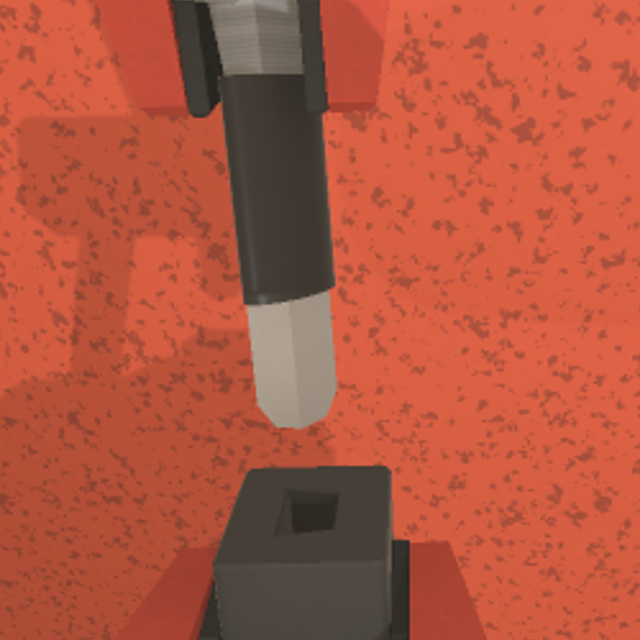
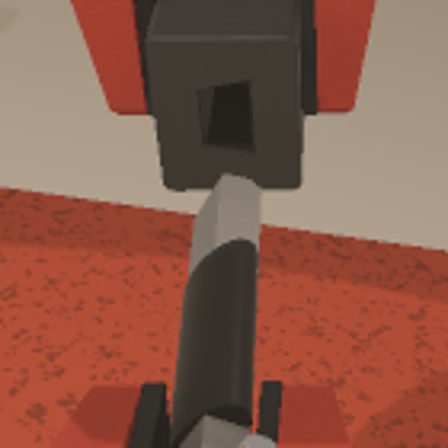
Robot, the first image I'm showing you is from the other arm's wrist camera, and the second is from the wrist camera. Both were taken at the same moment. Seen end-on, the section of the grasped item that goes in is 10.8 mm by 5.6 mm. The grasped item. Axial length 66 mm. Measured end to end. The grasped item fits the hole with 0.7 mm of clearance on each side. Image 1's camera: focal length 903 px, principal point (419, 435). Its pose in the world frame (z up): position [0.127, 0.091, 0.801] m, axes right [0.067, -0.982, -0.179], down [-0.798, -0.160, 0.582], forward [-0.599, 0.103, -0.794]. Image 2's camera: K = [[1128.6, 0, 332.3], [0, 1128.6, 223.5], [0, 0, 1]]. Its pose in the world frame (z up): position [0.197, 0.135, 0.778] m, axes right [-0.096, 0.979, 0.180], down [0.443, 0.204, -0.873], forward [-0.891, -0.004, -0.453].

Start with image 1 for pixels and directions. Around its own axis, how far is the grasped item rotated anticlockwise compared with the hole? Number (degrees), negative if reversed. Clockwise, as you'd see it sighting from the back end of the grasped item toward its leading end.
-30

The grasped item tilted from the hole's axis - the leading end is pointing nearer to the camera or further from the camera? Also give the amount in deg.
5 deg nearer

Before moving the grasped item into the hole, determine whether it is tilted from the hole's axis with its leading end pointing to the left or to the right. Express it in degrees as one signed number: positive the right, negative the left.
+1

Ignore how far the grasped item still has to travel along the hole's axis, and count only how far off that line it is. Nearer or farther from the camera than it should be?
farther

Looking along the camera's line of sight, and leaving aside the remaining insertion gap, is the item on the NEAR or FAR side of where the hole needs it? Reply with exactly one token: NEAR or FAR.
FAR

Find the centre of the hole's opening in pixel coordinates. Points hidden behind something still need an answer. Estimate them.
(309, 510)

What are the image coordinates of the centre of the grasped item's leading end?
(303, 420)

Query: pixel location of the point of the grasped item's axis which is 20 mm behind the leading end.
(289, 268)

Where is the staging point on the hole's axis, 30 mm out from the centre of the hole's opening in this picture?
(291, 288)

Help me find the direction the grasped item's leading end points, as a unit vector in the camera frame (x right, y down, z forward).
[0.05, 0.94, 0.33]

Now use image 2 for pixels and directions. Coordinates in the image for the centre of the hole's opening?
(226, 119)

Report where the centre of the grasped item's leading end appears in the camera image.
(226, 190)

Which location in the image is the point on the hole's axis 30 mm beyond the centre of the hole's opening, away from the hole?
(207, 254)

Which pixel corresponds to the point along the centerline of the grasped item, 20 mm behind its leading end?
(219, 297)

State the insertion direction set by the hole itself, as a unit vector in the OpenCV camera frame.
[0.01, -0.63, 0.78]

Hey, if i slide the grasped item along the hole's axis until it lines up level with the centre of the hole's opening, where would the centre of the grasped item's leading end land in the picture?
(232, 146)

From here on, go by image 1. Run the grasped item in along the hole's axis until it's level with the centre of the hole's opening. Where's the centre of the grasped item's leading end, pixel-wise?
(309, 493)

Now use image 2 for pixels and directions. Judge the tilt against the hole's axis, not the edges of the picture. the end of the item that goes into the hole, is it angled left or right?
left
